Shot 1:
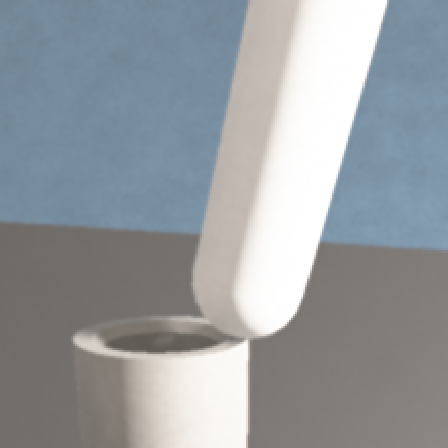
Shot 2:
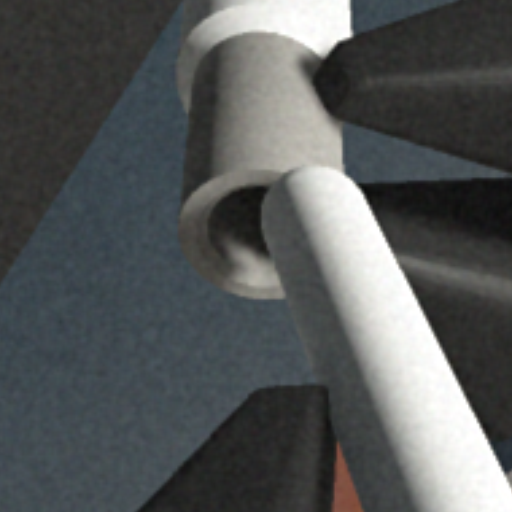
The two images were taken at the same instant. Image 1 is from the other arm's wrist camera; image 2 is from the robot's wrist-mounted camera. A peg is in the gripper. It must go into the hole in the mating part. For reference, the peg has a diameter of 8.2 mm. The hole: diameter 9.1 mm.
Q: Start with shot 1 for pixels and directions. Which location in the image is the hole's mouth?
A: (161, 335)

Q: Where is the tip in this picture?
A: (235, 333)

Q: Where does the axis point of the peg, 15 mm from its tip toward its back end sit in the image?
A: (287, 121)

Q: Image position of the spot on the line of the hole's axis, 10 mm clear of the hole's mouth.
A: (156, 196)

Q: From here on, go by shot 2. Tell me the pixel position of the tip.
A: (304, 194)

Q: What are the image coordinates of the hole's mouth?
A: (263, 238)

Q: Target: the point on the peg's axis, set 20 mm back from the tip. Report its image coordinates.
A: (366, 340)

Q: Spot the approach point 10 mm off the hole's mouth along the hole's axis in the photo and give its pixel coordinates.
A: (261, 322)

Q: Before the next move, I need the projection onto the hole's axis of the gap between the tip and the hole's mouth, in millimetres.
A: 0

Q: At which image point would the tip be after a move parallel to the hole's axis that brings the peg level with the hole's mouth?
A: (304, 192)

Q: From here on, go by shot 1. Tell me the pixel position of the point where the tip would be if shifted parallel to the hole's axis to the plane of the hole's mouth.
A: (235, 337)

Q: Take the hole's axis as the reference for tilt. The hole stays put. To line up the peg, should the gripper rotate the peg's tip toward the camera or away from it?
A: Rotate the tip 6° toward the camera.

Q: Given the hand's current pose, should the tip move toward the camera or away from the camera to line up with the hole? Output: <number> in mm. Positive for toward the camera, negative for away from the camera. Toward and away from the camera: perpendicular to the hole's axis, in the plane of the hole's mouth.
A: -1

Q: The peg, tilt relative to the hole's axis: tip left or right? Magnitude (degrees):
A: 13° left

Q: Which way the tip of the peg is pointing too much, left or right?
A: It points too much to the left.
